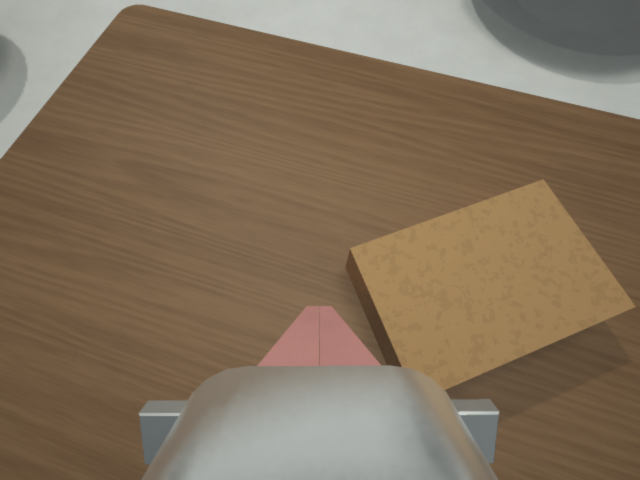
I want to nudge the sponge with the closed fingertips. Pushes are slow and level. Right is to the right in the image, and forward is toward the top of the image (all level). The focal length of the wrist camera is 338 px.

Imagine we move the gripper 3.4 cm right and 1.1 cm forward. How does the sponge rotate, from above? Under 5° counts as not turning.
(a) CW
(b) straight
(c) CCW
b
